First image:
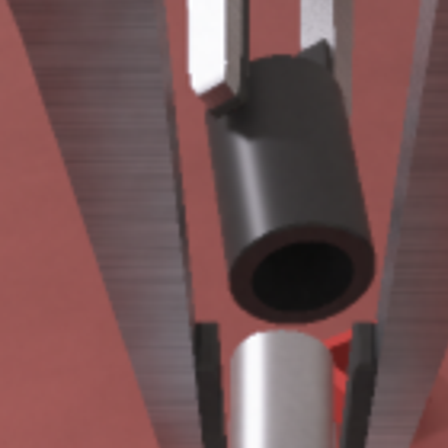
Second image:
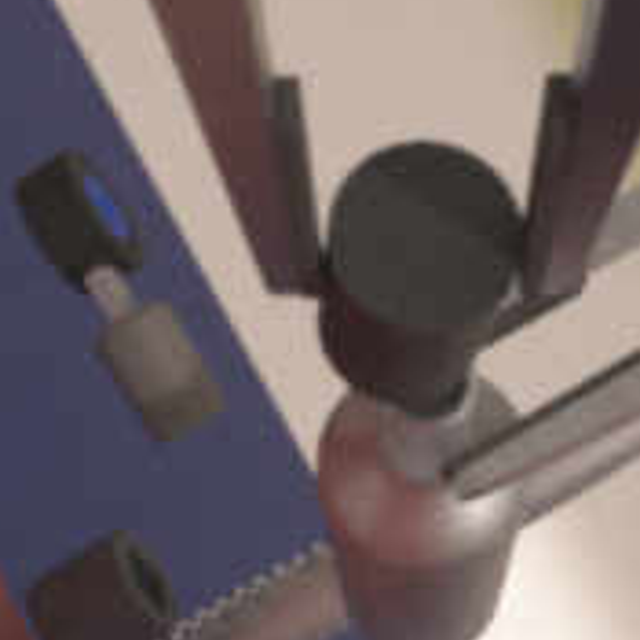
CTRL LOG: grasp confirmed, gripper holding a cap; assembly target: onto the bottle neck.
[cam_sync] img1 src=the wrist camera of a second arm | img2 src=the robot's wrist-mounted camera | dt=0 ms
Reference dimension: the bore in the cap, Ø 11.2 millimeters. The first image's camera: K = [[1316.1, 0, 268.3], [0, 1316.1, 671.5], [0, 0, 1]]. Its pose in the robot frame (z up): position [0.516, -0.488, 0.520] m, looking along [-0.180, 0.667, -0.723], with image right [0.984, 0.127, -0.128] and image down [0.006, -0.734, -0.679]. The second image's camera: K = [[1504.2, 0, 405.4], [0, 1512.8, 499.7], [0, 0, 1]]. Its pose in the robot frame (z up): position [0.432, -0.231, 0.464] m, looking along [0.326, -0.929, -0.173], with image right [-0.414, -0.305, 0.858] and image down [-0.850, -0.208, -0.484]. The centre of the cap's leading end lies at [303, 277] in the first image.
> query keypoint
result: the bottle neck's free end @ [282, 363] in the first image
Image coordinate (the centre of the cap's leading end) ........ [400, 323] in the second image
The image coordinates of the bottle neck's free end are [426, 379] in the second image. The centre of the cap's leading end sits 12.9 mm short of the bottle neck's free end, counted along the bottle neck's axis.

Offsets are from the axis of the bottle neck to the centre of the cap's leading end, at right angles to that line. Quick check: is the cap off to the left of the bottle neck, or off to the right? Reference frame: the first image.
It's off to the right.
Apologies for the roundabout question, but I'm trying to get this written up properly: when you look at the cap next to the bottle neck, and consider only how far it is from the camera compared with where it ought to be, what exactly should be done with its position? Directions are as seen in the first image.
Move it closer to the camera
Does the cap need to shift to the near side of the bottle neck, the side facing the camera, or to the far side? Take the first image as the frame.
near
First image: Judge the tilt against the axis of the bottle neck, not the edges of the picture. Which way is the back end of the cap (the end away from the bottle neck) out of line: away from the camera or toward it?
Toward it
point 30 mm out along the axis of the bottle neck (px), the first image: [281, 149]
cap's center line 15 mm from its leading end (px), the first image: [284, 172]
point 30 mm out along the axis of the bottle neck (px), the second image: [430, 256]
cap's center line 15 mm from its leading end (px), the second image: [415, 271]
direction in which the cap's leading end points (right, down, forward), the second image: [-0.09, 0.18, 0.98]
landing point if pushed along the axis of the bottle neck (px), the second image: [401, 371]
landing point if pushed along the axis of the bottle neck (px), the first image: [304, 374]
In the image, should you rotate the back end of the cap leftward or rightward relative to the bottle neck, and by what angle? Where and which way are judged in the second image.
Leftward, 6°
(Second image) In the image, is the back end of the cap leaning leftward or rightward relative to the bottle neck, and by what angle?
Rightward, 6°
